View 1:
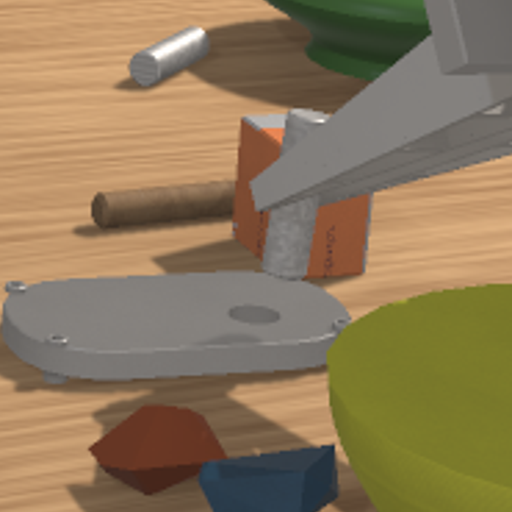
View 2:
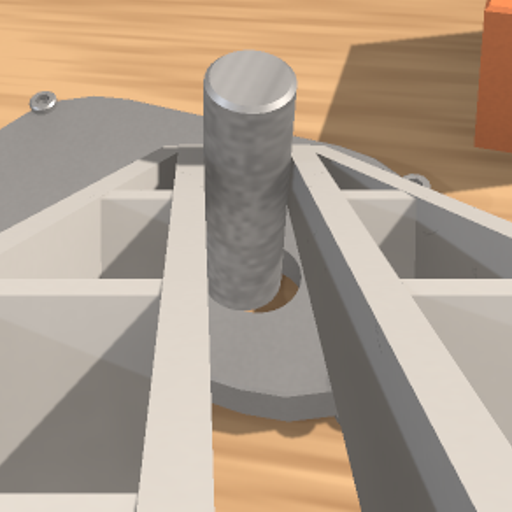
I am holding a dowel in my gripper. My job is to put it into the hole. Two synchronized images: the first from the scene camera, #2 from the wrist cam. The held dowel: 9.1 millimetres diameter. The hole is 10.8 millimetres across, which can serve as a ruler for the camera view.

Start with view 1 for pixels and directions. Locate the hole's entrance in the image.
(254, 314)
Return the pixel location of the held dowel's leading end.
(283, 273)
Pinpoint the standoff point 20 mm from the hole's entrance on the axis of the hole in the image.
(262, 220)
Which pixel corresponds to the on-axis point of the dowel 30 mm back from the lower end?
(308, 123)
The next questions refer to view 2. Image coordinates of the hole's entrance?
(260, 277)
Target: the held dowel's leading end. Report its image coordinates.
(241, 280)
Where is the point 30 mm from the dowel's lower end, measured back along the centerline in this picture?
(249, 91)
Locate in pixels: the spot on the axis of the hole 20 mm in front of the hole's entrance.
(246, 174)
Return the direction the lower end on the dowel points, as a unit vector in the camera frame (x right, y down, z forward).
[0.00, 0.79, 0.62]
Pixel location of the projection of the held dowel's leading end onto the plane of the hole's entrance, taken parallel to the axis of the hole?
(250, 338)
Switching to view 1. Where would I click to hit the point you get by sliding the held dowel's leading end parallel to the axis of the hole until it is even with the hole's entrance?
(278, 329)
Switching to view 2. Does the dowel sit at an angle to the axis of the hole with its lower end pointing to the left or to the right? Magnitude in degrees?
left, 6.8 degrees
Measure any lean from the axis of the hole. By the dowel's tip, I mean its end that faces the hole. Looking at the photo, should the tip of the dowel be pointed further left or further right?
It should be pointed further right.
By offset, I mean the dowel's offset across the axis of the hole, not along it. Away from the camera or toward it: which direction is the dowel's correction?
Away from the camera.
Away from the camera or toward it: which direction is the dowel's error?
Toward the camera.
